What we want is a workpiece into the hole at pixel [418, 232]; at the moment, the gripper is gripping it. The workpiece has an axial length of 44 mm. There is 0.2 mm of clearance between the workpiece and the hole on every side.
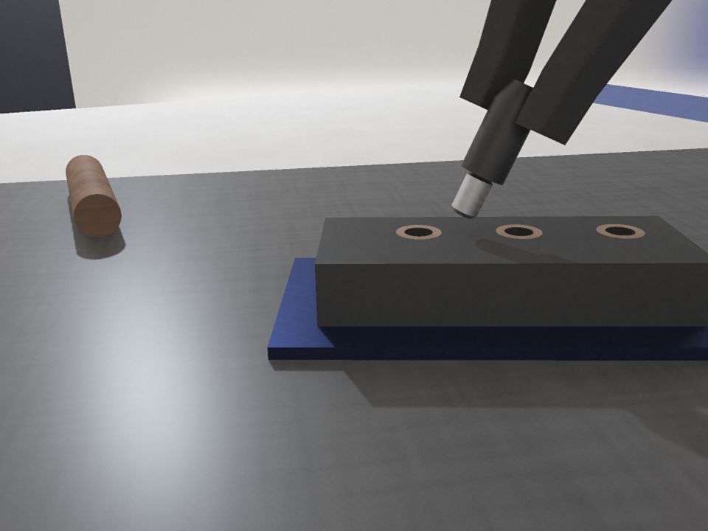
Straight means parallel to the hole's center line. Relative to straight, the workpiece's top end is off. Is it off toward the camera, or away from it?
away
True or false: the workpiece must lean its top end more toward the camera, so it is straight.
True
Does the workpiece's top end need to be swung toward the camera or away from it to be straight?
The top end needs to be swung toward the camera.
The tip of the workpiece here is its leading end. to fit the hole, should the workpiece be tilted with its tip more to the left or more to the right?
right
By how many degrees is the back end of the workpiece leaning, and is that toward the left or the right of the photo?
24°, toward the right.
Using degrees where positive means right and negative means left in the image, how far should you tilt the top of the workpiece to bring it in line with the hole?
-24°
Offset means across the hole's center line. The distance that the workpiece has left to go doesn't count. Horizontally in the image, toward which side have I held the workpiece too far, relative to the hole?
The right.
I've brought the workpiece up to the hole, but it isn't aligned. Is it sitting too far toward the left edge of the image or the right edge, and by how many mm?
The right edge, 13.9 mm
